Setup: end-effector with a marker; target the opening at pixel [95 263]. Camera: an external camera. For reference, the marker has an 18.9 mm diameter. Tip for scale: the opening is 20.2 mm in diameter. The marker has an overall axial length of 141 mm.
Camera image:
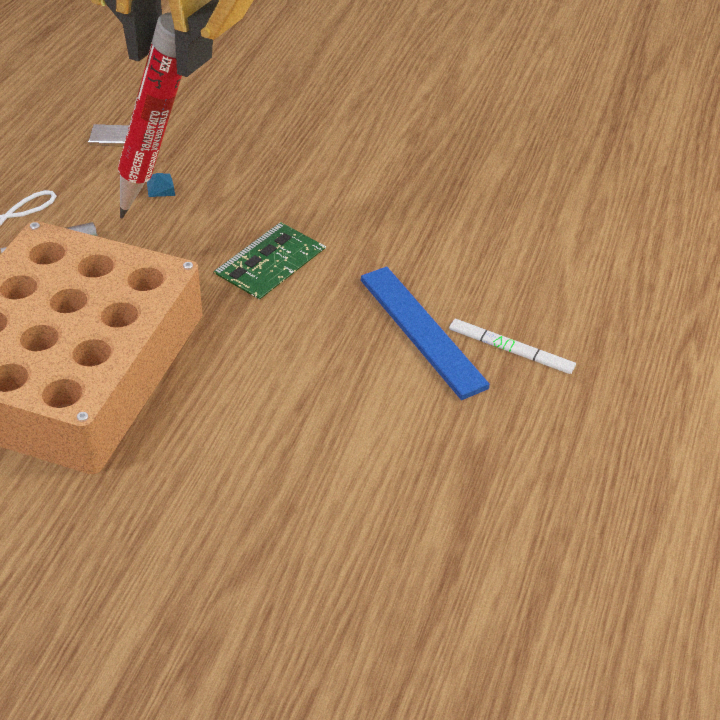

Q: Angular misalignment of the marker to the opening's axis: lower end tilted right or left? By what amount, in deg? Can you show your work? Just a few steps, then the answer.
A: Lower end at (121, 217)
50 mm back along its center line: (139, 155)
If it were straight, that would be at (110, 145)
The difference has a component of 26.3 px right
At about 1.86 px/mm, that's 26.3 / 1.86 = 14.1 mm
Its rear end leans asin(14.1 / 50) = 16° that way, so its lower end points left
=> Left, 16°
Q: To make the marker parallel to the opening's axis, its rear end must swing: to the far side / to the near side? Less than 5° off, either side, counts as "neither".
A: Far side
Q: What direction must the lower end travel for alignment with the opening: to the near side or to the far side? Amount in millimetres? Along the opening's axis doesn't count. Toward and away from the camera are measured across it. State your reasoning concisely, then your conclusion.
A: Lower end at (121, 217), opening at (95, 263)
Gap along the axis ≈ 11.5 mm
Pushed straight in, it lands at (123, 232)
Its miss has a component of 26.5 px to the far side
Scale that way ≈ 1.11 px/mm
Offset = 26.5 / 1.11 = 23.9 mm
=> Near side, 23.9 mm
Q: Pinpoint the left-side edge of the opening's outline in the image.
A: (77, 266)
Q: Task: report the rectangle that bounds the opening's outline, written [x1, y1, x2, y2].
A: [77, 252, 113, 275]
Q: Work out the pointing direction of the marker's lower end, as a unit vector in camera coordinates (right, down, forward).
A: [-0.34, 0.58, 0.74]
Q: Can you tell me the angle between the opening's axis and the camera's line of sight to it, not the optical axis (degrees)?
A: 50°
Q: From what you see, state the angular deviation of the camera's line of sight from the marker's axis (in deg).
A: 44°
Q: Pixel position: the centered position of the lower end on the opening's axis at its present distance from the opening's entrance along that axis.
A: (92, 248)
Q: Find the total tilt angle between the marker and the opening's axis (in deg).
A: 20°
